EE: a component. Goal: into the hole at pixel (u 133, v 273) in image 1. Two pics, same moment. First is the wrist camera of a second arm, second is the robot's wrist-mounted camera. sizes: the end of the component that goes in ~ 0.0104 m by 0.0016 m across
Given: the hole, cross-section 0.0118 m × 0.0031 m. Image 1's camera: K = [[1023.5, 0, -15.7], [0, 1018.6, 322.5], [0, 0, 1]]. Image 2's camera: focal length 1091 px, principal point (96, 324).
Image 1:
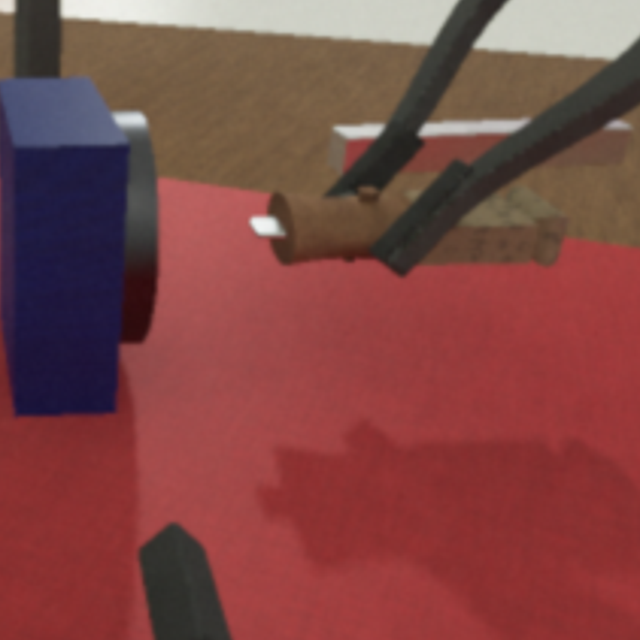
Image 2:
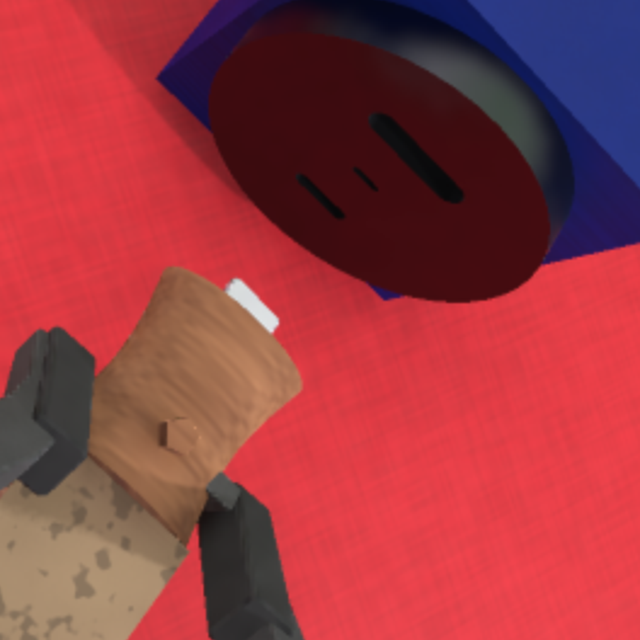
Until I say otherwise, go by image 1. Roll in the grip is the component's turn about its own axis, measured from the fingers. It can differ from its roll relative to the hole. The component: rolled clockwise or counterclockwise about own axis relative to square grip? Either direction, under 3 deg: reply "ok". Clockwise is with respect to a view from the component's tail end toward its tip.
ok
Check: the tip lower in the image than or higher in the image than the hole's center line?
Higher
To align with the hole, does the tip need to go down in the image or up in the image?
Down
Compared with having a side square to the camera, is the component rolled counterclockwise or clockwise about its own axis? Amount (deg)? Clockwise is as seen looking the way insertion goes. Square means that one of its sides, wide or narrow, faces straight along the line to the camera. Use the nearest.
Can't tell exactly from this view: somewhere between 6 deg counterclockwise and 42 deg counterclockwise. A closer look or another angle would help.
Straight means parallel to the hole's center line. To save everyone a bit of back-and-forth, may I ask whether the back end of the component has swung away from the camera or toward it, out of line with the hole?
Toward
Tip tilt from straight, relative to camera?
3° away from the camera.
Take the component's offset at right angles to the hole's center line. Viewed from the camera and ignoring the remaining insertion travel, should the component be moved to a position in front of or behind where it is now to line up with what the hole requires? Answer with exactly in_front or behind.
behind
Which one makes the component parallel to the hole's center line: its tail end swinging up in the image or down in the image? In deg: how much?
Up, 1 deg
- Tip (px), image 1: (254, 228)
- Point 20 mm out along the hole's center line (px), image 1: (207, 271)
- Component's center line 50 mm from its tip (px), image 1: (448, 226)
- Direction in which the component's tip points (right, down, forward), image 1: [-1.00, 0.01, 0.01]
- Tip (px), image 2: (256, 299)
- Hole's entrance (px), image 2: (320, 196)
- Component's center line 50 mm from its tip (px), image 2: (57, 559)
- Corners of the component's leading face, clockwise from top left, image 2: (232, 279), (237, 277), (280, 320), (275, 322)
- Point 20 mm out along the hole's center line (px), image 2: (261, 281)
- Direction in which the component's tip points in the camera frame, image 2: [0.60, -0.72, 0.35]
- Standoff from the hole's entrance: 30.1 mm
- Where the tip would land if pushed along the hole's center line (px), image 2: (351, 162)
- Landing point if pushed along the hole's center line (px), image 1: (138, 232)
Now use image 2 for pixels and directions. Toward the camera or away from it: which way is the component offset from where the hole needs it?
Toward
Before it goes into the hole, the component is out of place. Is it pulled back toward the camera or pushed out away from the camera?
Pulled back
